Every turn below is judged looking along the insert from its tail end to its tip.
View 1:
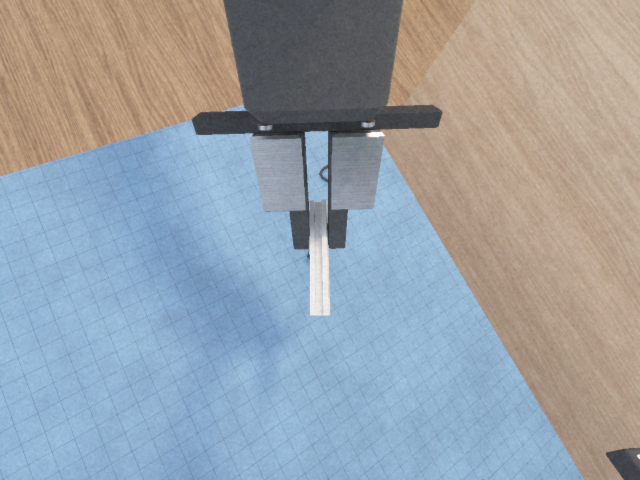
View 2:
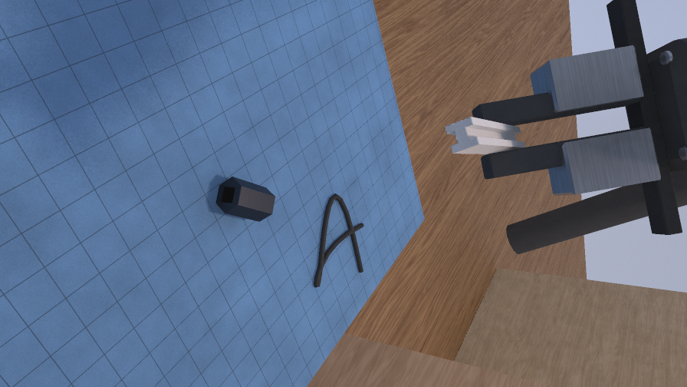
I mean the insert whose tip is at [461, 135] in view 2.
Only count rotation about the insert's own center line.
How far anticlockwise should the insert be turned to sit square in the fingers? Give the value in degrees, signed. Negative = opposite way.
7
